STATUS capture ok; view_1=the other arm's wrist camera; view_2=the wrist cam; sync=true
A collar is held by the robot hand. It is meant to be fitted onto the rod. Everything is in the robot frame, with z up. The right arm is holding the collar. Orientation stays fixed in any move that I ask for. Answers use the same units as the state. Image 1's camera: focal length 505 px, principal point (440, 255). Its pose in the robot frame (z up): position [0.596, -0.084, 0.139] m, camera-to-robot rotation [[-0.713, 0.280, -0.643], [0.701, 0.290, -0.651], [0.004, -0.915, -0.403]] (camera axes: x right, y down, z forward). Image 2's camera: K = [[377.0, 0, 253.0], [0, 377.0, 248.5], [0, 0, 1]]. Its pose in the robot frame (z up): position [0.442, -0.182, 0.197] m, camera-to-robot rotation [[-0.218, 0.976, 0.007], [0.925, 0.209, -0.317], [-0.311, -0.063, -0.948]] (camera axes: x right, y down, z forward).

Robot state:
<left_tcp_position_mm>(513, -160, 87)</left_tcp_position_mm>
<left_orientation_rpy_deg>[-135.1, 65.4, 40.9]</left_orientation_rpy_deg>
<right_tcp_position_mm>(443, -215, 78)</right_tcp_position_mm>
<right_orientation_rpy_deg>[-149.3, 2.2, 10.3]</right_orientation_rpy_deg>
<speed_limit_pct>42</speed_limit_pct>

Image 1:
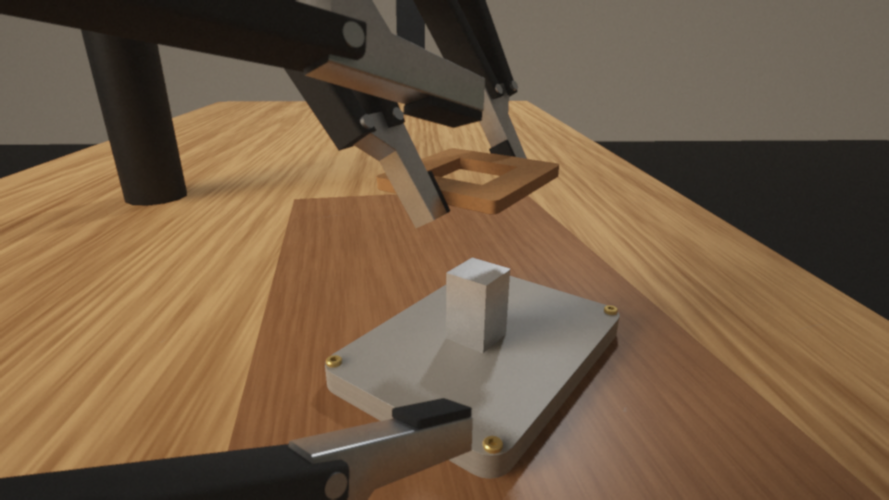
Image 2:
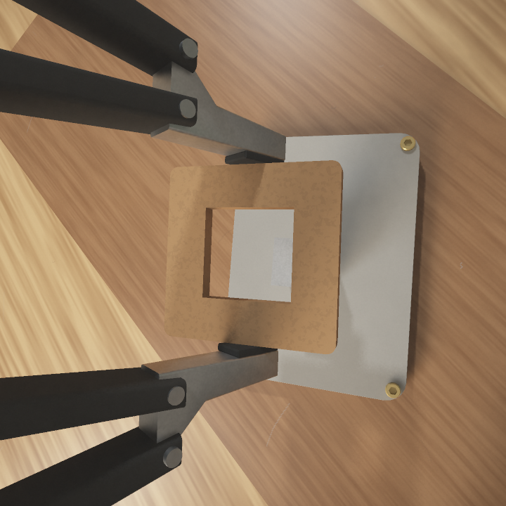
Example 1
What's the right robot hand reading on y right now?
-215
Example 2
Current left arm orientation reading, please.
[-135.1, 65.4, 40.9]
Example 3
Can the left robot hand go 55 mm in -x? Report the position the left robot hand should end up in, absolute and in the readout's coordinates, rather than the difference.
(458, -160, 87)
